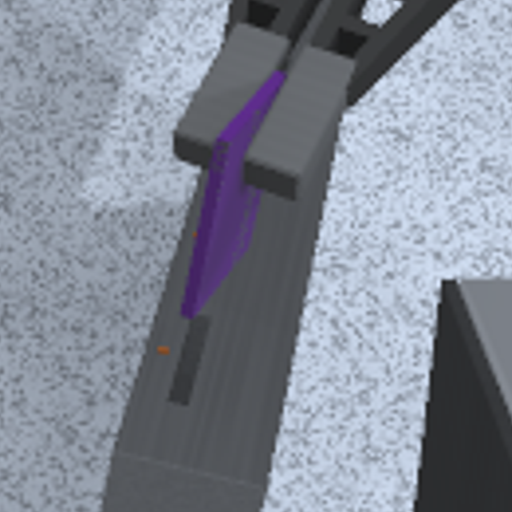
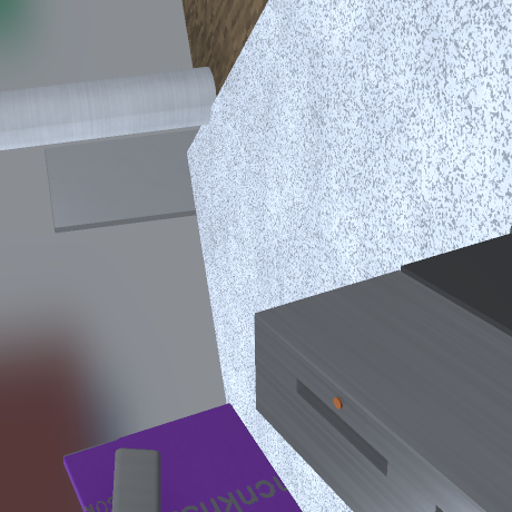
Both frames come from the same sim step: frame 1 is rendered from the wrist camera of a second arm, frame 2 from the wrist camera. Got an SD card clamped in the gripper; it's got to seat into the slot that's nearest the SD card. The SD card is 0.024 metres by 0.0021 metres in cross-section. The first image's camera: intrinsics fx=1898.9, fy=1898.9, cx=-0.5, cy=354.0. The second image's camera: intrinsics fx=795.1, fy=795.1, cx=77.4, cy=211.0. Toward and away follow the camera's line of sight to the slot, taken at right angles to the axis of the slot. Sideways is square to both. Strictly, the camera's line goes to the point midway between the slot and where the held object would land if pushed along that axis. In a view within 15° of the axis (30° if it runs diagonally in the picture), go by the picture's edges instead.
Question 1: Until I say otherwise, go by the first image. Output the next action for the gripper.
Roll the SD card 13.5° anticlockwise, as seen from its back end. Shift the SD card 1.3 mm to the left and 0.7 mm toward the viewer. Then slide it straight in.
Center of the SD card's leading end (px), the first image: (215, 280)
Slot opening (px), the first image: (190, 358)
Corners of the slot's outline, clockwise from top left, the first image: (192, 312), (212, 317), (188, 406), (167, 401)
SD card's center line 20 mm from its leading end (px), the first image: (238, 173)
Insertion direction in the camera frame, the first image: [-0.11, 0.79, 0.60]
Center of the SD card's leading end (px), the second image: (264, 458)
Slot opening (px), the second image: (338, 423)
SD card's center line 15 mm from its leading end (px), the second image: (184, 486)
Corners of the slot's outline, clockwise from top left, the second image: (296, 377), (387, 460), (386, 477), (296, 392)
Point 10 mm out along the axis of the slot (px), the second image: (288, 441)
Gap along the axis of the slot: 15.2 mm
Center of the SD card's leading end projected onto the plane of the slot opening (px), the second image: (340, 431)
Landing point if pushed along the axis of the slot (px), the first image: (198, 357)
